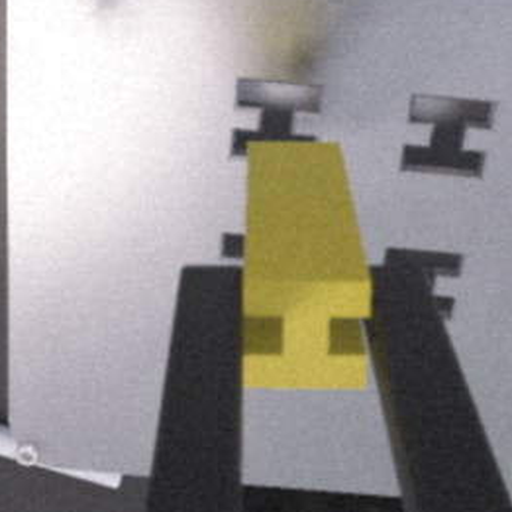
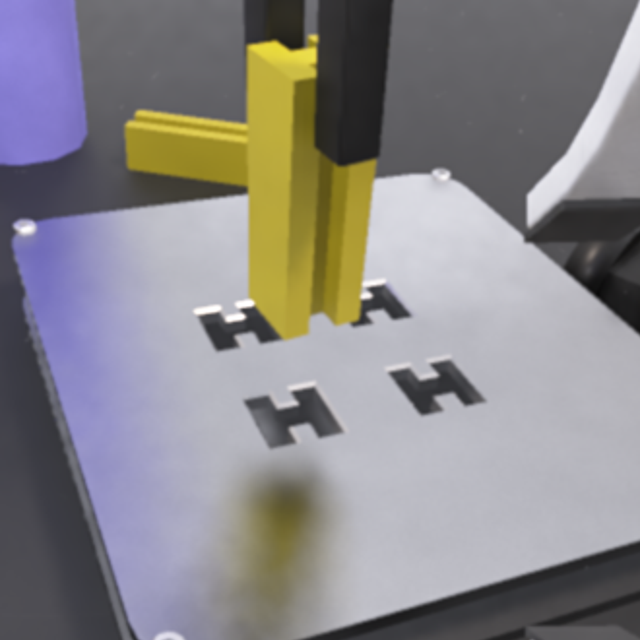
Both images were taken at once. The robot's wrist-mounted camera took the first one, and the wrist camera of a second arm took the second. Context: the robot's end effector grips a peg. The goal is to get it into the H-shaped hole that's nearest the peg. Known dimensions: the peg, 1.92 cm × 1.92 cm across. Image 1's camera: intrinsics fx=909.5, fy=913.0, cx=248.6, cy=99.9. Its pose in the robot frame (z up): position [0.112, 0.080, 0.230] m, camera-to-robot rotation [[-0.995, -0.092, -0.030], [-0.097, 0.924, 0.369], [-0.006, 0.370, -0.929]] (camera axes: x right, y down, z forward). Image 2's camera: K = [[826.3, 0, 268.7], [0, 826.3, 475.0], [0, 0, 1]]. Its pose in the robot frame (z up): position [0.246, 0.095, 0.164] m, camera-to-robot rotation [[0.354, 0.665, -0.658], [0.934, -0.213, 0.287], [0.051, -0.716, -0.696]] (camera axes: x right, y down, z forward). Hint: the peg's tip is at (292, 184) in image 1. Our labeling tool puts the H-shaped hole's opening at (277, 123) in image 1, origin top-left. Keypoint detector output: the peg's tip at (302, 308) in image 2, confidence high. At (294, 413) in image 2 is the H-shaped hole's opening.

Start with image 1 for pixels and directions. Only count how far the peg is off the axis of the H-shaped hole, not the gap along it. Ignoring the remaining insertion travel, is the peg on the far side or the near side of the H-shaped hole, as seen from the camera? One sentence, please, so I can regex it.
It is on the far side.
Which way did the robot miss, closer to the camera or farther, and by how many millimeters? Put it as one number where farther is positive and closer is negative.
+1.5 mm
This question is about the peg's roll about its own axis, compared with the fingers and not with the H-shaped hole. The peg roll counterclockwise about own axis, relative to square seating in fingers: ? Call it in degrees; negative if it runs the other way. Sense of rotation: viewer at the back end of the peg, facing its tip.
0
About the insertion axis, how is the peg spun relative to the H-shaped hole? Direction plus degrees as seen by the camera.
CCW 6°
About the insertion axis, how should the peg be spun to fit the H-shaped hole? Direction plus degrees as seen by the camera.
CW 6°
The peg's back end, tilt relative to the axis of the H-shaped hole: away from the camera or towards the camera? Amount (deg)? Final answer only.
2 degrees towards
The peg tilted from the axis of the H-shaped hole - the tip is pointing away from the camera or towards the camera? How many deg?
2 degrees away
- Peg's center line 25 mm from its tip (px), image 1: (297, 240)
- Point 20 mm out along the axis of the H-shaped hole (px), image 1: (279, 159)
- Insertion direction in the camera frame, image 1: [0.01, -0.37, 0.93]
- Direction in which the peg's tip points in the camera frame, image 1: [0.01, -0.33, 0.94]
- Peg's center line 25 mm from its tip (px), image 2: (307, 209)
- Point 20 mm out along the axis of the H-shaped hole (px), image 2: (300, 349)
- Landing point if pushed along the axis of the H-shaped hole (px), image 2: (293, 406)
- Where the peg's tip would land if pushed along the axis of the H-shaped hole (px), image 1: (288, 128)
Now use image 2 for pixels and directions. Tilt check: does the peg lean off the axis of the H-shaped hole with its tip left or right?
Right
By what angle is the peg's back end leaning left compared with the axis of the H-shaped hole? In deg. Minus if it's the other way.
2
